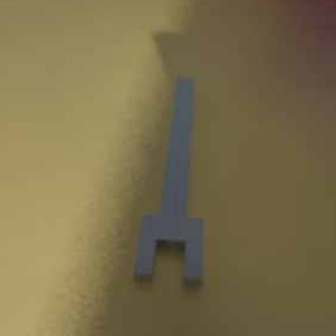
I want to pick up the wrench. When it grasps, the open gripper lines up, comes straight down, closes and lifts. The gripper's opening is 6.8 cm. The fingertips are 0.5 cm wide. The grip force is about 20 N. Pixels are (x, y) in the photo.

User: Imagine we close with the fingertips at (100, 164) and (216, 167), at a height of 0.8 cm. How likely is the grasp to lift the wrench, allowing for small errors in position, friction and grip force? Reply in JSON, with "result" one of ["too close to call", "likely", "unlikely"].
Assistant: {"result": "too close to call"}
